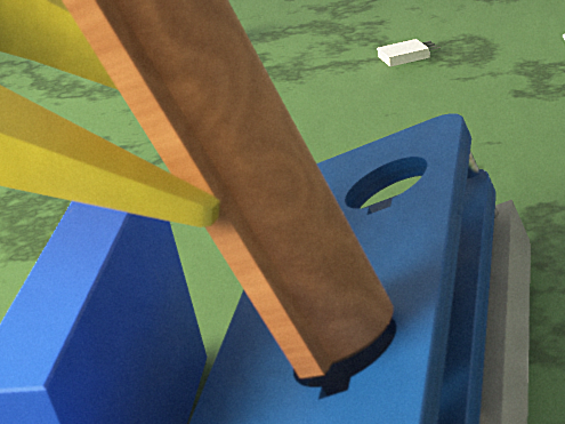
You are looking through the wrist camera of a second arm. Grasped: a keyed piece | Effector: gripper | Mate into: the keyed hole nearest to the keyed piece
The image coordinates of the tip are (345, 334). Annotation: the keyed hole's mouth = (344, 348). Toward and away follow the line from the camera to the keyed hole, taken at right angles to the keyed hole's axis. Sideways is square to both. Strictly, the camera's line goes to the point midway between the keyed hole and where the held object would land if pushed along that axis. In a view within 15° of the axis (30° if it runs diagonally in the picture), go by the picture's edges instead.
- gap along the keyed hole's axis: 1 mm
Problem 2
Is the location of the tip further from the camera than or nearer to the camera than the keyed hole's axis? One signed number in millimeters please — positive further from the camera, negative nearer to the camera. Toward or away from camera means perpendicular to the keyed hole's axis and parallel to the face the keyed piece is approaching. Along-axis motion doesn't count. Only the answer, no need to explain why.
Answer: 5
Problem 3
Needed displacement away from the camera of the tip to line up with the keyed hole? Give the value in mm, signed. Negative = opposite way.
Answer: -5
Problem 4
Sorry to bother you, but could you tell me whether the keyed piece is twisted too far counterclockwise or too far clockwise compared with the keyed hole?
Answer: Clockwise
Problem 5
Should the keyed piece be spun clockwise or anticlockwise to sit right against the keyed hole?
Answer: anticlockwise
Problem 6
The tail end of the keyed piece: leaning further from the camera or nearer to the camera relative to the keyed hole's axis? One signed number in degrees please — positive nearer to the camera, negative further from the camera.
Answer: -2
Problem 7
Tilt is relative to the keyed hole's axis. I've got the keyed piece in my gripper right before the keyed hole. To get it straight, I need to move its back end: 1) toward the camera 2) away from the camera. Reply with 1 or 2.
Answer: 1
